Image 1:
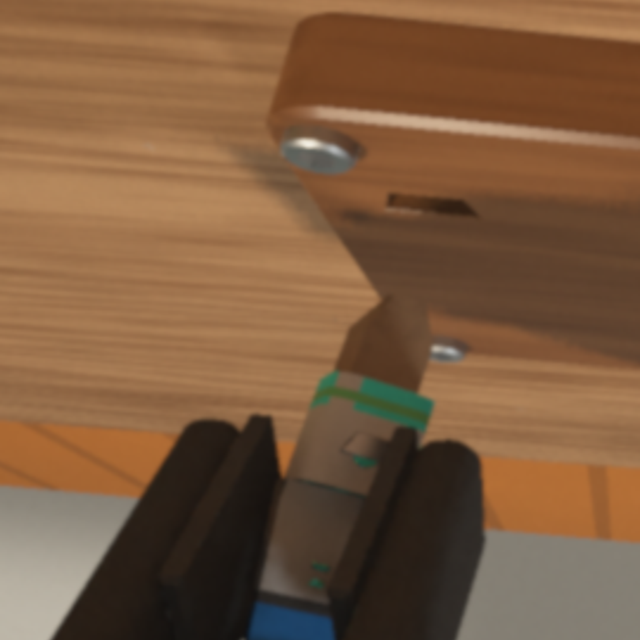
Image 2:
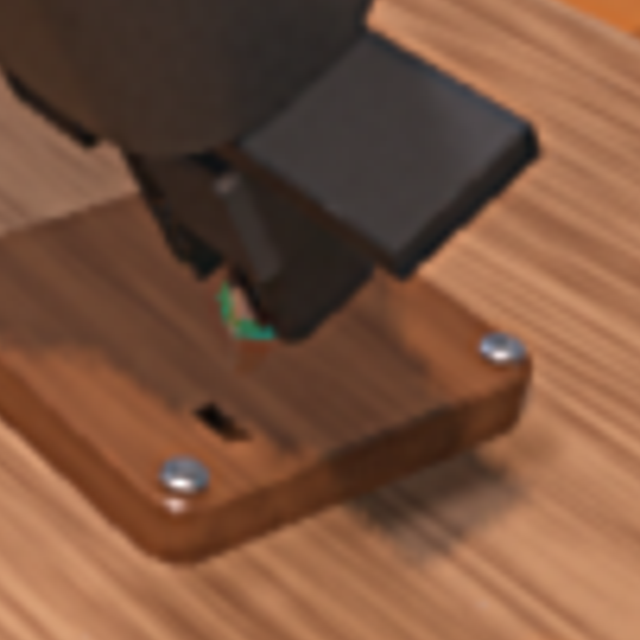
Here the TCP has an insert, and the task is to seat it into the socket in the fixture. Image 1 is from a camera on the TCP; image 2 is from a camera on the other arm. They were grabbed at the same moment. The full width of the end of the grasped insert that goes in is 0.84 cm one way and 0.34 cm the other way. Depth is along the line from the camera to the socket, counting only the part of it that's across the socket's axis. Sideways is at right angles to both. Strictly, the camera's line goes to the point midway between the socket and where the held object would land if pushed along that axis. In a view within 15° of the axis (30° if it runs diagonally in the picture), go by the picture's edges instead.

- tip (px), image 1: (408, 300)
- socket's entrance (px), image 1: (429, 205)
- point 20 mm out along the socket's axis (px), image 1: (385, 397)
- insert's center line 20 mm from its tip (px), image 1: (338, 503)
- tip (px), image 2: (238, 365)
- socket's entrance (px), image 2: (221, 424)
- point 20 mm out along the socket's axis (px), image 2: (243, 307)
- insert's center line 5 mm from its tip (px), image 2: (246, 338)
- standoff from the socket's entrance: 10.0 mm
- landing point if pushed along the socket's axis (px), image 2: (227, 422)
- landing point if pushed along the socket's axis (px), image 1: (429, 208)
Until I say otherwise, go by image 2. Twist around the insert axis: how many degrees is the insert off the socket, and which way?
30°, clockwise
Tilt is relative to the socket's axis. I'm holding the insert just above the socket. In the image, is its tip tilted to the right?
No
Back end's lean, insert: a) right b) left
a
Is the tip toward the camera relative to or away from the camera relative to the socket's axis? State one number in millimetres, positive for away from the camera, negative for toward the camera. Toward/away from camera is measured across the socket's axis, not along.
0.6
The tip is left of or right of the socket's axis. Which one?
right
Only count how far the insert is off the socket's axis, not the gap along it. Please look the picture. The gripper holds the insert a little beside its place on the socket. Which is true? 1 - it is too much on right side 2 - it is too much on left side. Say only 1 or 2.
1
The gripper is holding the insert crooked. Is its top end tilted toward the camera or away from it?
toward
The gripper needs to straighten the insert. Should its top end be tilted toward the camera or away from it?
away
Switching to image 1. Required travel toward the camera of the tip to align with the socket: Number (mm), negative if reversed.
0.9
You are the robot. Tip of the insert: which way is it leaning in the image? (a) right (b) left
a
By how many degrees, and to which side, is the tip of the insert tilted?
6° to the right
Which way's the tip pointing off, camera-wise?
Toward the camera.
